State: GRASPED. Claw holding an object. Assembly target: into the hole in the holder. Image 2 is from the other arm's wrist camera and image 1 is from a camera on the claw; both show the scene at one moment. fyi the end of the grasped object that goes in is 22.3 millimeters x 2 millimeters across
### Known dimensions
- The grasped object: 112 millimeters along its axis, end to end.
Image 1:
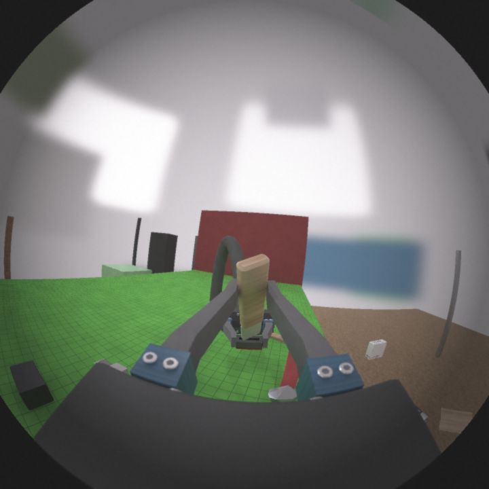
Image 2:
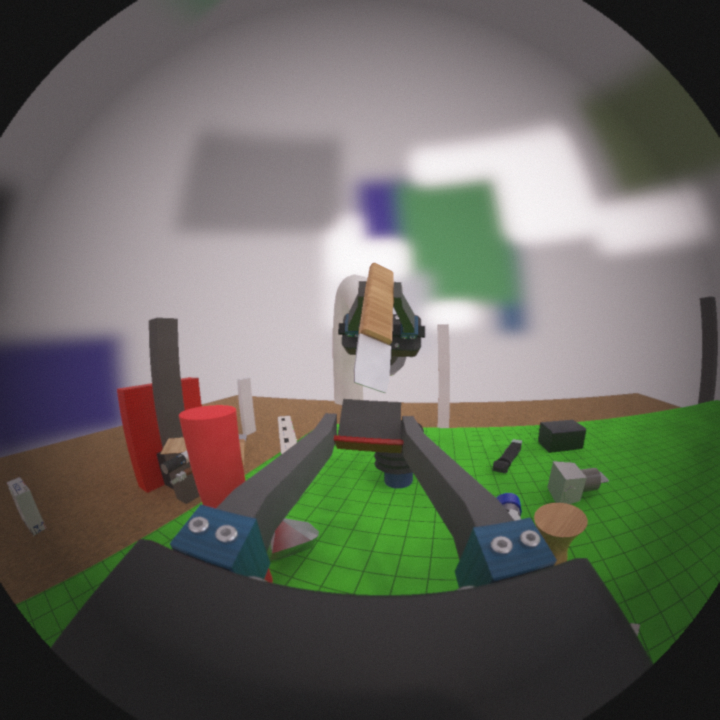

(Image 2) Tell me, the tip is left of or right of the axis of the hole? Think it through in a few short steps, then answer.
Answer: Tip at (370, 387), hole at (372, 404)
Gap along the axis ≈ 11.3 mm
Pushed straight in, it lands at (368, 405)
Its miss has a component of 3.3 px left
Scale that way ≈ 1.88 px/mm
Offset = 3.3 / 1.88 = 1.8 mm
=> left

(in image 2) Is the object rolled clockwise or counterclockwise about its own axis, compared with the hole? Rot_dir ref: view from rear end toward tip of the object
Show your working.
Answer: Across its tip, its midline runs from (354, 382) to (385, 393)
Matched to the hole, that would run from (352, 386) to (388, 388)
So it's rolled about 31° counterclockwise
=> counterclockwise

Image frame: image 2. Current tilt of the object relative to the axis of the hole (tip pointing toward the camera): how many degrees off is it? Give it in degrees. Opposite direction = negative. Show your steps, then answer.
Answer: Tip at (370, 387)
50 mm back along its center line: (376, 322)
If it were straight, that would be at (376, 325)
The difference has a component of 3.1 px toward the camera
At about 1.08 px/mm, that's 3.1 / 1.08 = 2.9 mm
Its rear end leans asin(2.9 / 50) = 3° that way, so its tip points away from the camera
=> -3

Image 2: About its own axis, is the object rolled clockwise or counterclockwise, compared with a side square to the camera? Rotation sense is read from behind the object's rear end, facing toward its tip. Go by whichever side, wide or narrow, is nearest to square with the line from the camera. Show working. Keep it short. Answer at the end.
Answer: Across its tip, its midline runs from (354, 382) to (385, 393)
Square to the camera, that would run from (352, 386) to (388, 389)
So it's rolled about 26° counterclockwise
=> counterclockwise

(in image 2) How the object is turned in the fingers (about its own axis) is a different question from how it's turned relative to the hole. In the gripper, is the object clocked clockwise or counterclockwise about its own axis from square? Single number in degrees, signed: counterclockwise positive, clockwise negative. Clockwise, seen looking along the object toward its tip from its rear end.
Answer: +31

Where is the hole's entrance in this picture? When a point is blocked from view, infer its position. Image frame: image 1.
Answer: (249, 338)

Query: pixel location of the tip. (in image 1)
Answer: (251, 336)

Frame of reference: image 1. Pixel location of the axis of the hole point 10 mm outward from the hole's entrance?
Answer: (249, 335)

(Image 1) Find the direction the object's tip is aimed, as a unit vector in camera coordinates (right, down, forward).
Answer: [0.02, 0.81, 0.59]

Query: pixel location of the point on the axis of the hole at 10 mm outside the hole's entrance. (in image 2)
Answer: (373, 388)

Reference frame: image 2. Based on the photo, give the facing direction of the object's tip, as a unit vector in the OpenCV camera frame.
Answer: [-0.11, 0.81, -0.57]

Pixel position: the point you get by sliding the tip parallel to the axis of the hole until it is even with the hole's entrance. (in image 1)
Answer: (250, 340)
